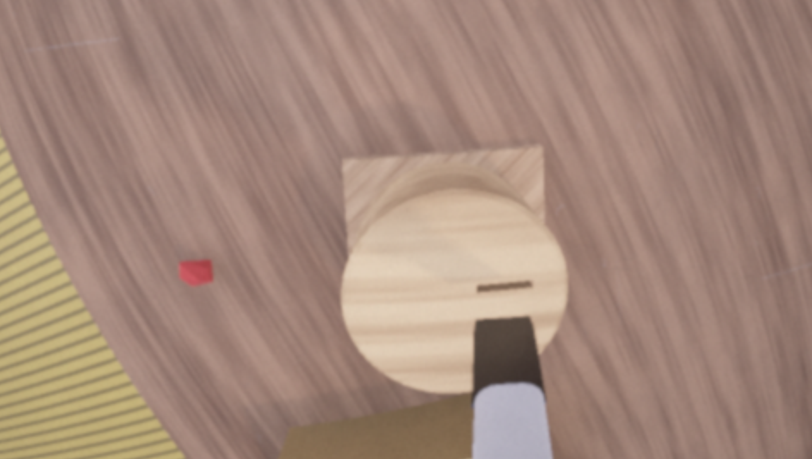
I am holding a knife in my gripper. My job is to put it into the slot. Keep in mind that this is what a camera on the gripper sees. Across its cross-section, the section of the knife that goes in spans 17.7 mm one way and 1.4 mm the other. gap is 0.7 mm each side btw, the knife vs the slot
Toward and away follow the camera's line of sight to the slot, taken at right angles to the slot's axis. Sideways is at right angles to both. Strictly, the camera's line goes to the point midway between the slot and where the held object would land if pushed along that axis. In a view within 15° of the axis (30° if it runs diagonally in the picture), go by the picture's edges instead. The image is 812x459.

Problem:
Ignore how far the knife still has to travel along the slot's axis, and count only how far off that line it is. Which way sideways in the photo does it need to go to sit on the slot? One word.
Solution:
right
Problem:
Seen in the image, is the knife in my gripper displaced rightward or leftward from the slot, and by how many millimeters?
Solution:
Leftward, 4.2 mm
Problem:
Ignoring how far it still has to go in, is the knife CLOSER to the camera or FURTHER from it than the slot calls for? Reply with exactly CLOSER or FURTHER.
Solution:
FURTHER
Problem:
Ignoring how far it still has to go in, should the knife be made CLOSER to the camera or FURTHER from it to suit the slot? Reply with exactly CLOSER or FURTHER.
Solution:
CLOSER
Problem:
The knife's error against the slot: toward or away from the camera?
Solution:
Away
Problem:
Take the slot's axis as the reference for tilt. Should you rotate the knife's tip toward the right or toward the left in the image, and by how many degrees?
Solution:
Toward the left, 7°
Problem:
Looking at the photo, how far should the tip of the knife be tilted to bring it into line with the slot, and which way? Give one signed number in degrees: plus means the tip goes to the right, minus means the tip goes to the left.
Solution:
-7°
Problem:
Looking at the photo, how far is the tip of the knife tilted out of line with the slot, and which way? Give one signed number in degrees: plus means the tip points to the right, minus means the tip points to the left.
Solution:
7°
